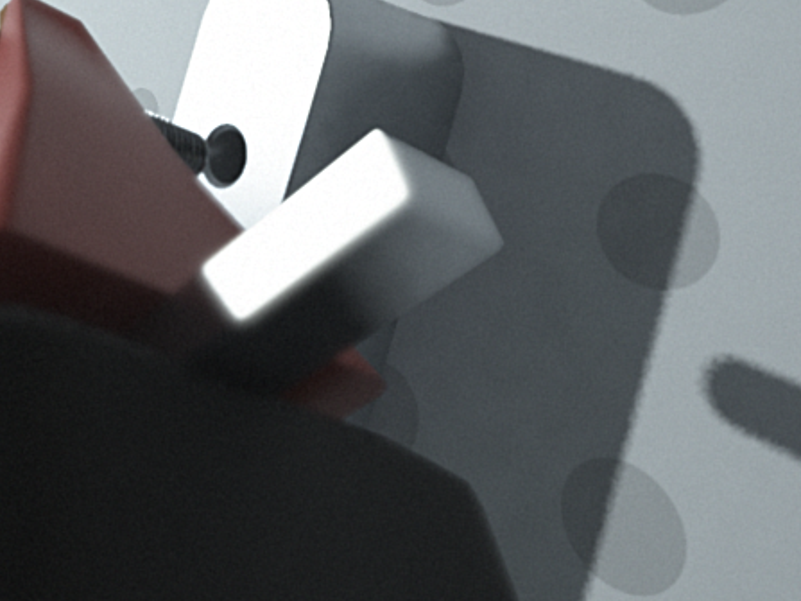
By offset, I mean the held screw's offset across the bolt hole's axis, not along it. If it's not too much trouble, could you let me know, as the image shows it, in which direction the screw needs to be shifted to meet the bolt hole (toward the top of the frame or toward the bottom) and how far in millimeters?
Toward the top of the frame, 1.4 mm
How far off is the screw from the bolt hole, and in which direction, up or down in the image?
1.4 mm down
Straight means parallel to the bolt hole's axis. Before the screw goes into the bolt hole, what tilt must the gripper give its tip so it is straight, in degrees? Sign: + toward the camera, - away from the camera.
+5°
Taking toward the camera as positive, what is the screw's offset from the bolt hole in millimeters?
7.7 mm
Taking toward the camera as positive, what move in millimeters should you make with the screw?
-7.7 mm
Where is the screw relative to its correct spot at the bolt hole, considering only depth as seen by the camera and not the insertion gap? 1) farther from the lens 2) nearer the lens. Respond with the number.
2
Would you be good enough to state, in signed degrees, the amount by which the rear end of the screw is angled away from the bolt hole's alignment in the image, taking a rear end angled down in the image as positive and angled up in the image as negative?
-6°
